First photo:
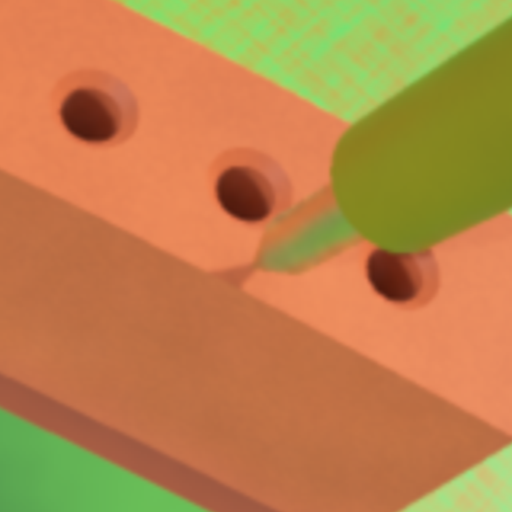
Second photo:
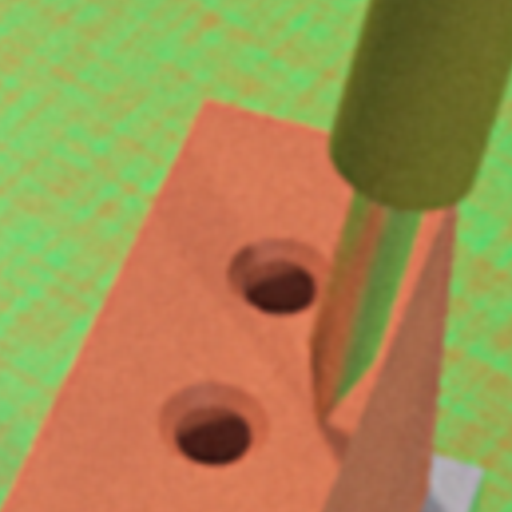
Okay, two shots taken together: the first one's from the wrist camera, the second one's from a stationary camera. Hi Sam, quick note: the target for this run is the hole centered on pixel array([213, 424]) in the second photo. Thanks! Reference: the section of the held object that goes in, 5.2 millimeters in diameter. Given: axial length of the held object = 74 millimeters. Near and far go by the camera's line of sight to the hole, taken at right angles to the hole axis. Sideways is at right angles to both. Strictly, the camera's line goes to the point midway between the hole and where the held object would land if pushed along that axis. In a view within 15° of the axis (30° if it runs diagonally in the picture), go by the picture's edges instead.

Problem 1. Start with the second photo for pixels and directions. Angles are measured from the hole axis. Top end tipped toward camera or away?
away

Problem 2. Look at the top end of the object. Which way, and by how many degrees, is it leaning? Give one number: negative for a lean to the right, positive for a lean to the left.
-9°

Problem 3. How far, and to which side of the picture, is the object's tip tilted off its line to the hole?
9° to the left

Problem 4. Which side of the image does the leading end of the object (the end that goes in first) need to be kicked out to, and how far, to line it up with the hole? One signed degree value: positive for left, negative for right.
-9°

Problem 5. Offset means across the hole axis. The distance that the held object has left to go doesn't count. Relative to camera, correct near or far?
Near

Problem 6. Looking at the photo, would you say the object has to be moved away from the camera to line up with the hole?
No

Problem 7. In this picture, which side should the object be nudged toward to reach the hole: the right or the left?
It should be nudged toward the left.

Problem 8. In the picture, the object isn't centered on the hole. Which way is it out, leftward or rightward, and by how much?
Rightward, 8 mm

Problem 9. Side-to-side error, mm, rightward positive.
8 mm
